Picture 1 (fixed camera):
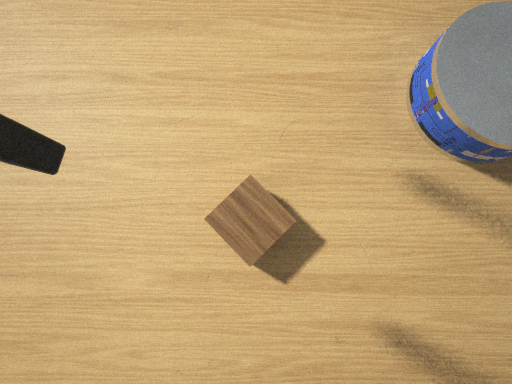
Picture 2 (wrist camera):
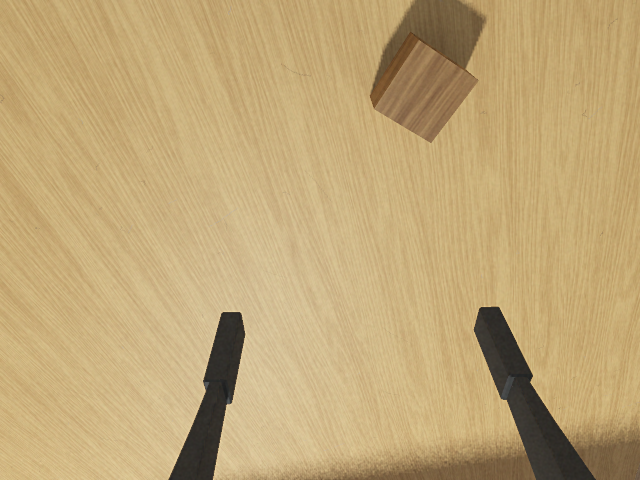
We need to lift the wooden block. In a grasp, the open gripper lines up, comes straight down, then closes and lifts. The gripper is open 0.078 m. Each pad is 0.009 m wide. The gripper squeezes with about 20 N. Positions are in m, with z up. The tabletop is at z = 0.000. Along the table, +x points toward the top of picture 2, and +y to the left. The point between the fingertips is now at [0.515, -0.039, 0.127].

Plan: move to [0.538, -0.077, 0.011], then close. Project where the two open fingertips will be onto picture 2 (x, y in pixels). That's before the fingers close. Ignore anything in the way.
[343, 131] and [491, 127]

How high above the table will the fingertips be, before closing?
0.011 m

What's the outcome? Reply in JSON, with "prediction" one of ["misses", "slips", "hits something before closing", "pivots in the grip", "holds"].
{"prediction": "slips"}
